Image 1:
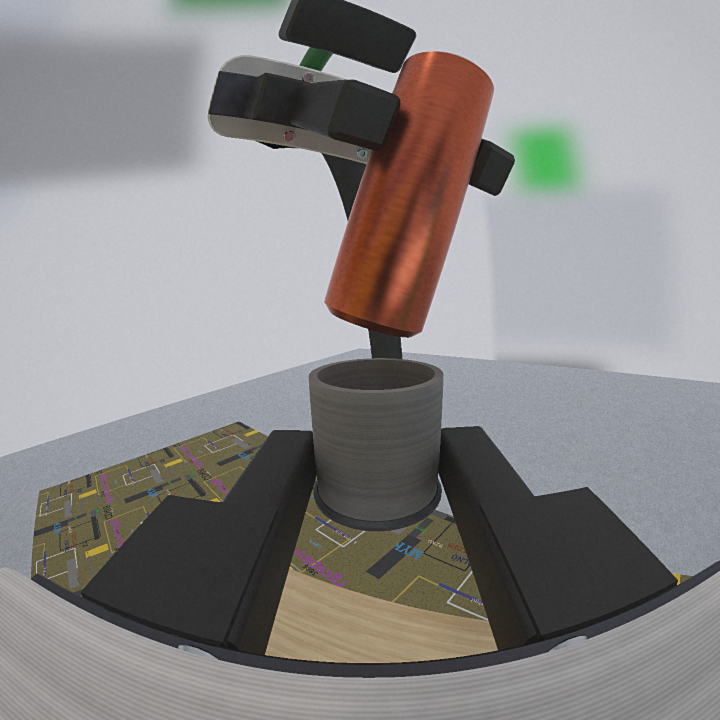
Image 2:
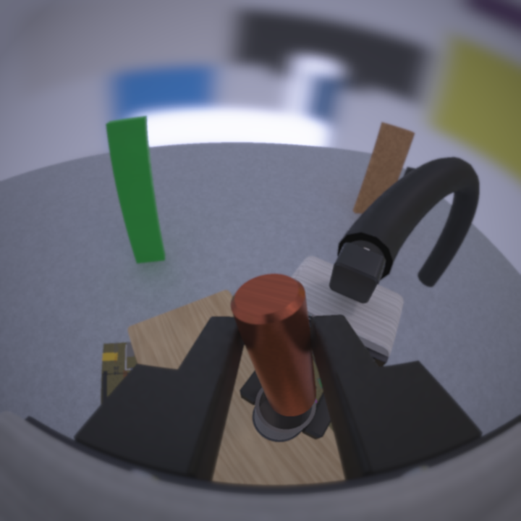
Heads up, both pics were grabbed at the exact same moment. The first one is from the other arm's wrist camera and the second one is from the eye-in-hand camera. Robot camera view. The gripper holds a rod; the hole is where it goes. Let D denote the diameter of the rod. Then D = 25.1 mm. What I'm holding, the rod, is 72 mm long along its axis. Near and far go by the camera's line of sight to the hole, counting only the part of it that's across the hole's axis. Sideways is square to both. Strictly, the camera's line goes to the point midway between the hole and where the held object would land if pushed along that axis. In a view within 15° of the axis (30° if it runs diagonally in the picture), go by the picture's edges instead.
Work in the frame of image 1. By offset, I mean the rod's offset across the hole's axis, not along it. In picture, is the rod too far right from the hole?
No
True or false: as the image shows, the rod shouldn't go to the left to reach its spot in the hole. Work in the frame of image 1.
True
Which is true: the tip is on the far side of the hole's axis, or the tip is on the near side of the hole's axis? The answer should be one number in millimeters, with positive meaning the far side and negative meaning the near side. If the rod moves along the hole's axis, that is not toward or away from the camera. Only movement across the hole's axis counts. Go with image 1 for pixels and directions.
-1.8
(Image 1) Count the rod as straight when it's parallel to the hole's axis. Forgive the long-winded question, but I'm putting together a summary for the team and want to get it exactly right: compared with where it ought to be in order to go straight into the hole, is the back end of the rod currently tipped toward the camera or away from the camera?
Toward
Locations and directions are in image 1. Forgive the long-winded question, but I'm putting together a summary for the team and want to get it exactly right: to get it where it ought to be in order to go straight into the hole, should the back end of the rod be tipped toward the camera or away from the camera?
Away
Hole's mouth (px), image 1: (375, 372)
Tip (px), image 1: (371, 323)
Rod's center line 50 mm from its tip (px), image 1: (429, 137)
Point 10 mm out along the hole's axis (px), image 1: (375, 333)
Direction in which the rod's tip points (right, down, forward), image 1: [-0.29, 0.93, 0.24]
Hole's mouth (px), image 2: (286, 404)
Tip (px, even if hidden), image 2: (292, 396)
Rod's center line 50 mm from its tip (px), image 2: (277, 336)
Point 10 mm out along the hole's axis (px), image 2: (288, 399)
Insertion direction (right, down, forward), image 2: [-0.06, 0.75, 0.66]
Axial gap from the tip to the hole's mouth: 13.0 mm
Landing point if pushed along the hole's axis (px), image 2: (289, 402)
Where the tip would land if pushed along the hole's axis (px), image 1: (372, 374)
